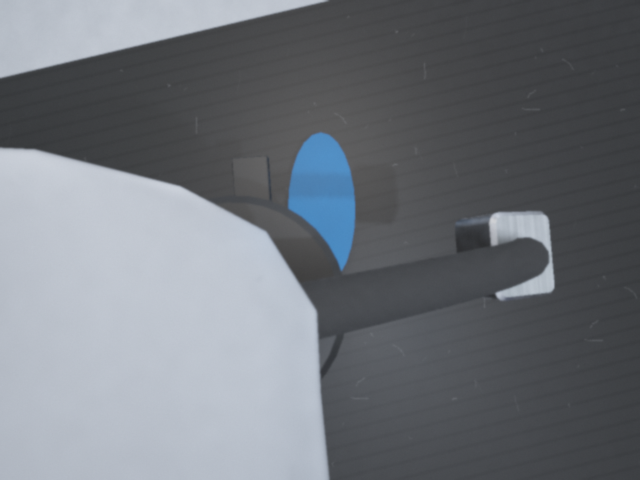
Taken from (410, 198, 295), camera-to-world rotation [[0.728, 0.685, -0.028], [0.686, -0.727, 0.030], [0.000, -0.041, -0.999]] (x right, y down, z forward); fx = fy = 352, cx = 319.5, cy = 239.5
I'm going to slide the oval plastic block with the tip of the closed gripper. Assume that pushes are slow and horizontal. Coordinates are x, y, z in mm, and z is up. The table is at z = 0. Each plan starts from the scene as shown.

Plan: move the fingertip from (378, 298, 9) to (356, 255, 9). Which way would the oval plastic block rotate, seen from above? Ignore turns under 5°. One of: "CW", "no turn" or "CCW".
CCW

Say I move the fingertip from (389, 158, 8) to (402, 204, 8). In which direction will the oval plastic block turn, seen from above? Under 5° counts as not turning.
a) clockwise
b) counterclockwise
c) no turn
b

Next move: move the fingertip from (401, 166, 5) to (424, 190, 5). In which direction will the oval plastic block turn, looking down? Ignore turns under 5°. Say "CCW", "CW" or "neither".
CCW

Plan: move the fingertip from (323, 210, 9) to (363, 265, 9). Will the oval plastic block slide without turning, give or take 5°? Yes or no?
No

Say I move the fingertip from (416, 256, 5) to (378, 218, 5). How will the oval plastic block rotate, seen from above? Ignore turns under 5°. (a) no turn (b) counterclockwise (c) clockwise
a

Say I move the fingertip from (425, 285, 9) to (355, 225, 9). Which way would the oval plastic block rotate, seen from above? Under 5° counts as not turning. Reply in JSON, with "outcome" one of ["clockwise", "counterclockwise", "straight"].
{"outcome": "counterclockwise"}

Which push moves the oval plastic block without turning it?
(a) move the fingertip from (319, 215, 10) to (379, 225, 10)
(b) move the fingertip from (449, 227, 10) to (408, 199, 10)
(a)

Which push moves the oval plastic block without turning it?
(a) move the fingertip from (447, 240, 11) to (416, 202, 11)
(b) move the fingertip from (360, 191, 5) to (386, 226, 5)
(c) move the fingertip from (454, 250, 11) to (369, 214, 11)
(b)
